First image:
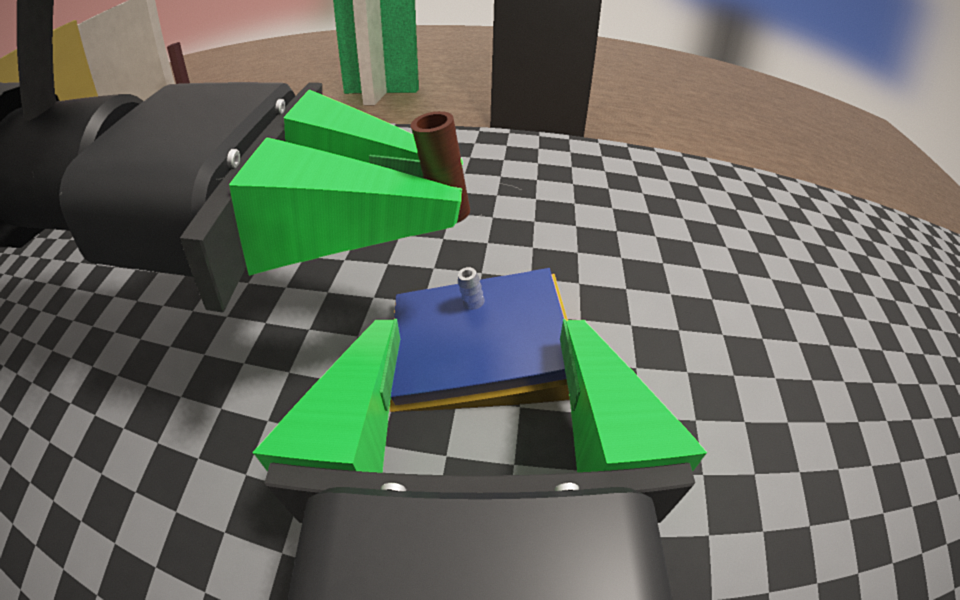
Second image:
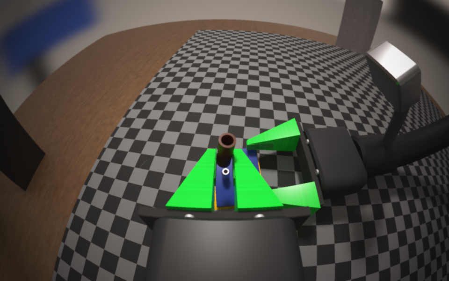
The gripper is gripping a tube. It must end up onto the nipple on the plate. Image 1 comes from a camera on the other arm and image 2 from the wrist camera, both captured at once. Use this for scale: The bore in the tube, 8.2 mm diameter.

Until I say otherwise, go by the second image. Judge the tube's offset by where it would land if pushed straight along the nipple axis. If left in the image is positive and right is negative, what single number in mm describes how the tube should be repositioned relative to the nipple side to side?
-1.9 mm

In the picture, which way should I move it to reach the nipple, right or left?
right

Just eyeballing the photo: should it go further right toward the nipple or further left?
It should go further right.

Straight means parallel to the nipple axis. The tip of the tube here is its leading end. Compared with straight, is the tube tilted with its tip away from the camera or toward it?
It's tilted with its tip toward the camera.

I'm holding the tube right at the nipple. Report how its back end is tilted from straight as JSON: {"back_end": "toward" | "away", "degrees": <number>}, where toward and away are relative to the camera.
{"back_end": "away", "degrees": 1.9}

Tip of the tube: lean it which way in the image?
Right

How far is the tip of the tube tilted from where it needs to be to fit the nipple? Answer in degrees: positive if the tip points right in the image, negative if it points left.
-4.7°

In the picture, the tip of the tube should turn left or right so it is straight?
right
